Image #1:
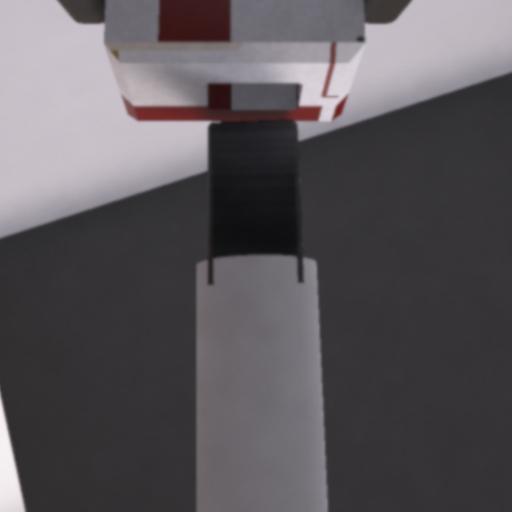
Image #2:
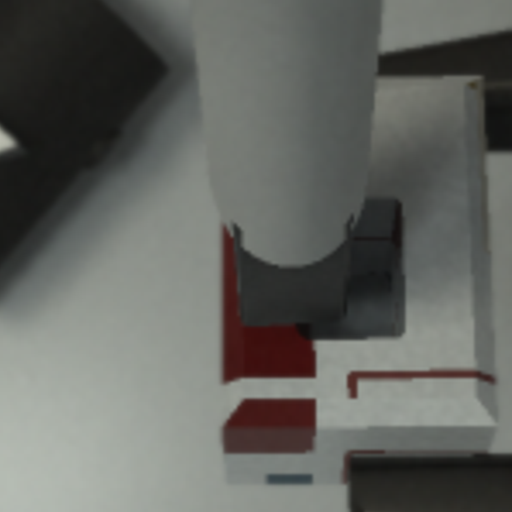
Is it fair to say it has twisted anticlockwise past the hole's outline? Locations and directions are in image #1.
Yes
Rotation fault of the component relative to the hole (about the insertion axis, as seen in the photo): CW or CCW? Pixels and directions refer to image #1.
CCW
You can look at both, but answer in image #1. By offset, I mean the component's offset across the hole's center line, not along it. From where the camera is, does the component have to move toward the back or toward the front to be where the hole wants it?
front
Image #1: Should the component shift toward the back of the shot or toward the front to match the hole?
Toward the front
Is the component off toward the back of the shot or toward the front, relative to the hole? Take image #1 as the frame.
Toward the back
